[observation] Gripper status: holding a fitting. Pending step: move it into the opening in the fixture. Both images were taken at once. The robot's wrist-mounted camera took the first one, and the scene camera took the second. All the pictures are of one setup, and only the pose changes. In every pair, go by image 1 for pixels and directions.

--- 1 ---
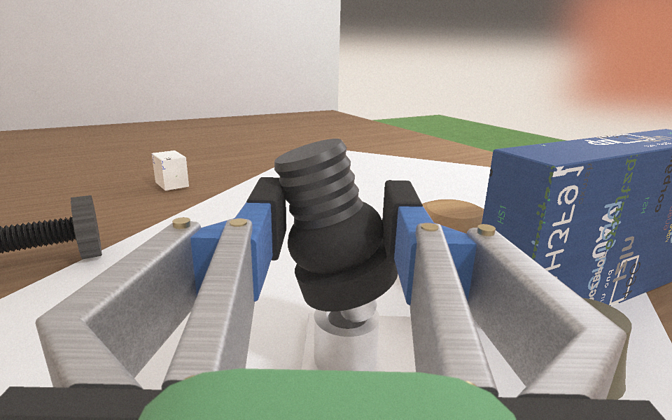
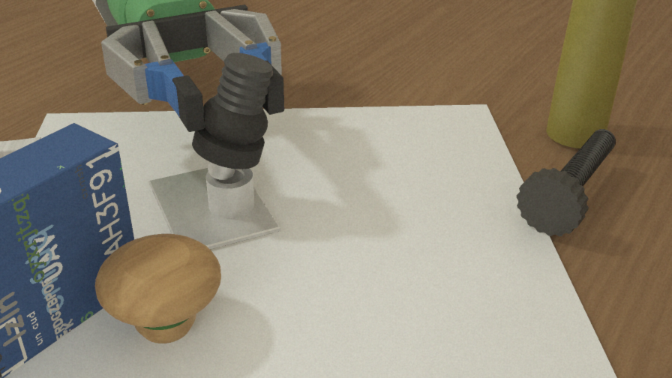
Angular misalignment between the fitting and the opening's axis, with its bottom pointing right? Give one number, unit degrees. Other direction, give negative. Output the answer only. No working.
18
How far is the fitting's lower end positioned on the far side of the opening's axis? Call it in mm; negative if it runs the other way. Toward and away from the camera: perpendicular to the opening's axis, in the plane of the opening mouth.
-0.1
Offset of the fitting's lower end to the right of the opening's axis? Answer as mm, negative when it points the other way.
5.4
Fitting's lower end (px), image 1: (360, 312)
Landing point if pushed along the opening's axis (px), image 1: (360, 316)

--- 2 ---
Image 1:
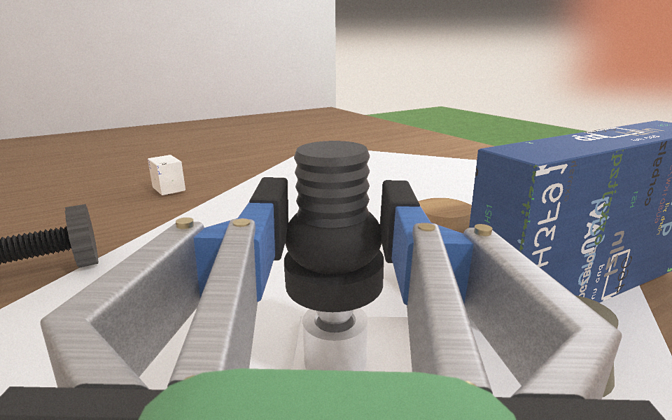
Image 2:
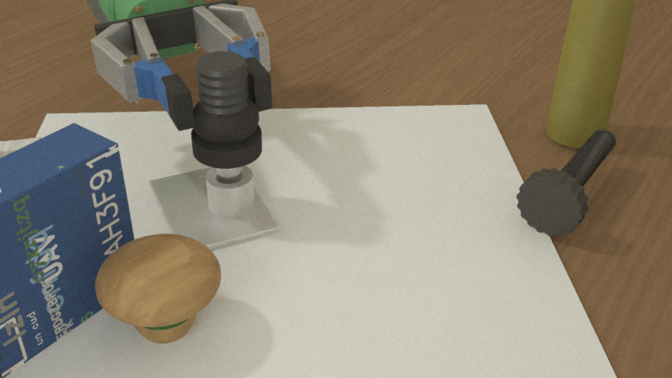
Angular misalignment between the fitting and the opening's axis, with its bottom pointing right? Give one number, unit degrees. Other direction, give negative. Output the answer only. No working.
0
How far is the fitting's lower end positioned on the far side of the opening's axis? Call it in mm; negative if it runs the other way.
0.1
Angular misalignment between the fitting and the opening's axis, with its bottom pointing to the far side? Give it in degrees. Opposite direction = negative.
0
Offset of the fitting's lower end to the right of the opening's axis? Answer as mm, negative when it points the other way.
0.0
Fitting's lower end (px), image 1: (335, 314)
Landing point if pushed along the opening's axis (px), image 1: (335, 319)

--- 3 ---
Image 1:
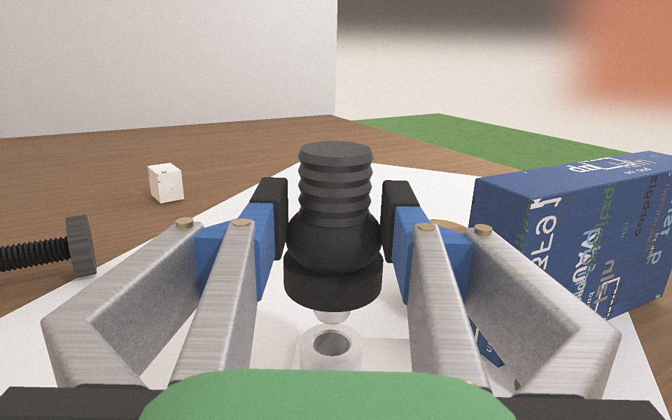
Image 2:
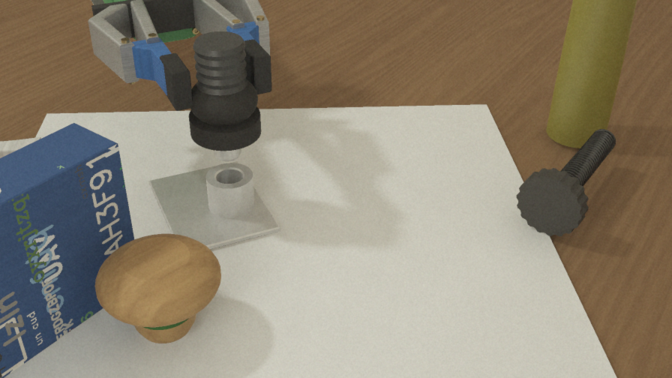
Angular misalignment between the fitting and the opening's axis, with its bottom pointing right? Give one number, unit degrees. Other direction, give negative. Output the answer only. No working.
0
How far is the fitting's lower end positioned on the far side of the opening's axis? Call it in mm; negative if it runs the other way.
0.0
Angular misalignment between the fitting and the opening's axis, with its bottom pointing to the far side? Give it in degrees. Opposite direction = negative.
0
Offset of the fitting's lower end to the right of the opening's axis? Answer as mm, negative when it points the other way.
0.0
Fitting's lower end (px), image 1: (332, 315)
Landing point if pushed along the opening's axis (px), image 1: (331, 342)
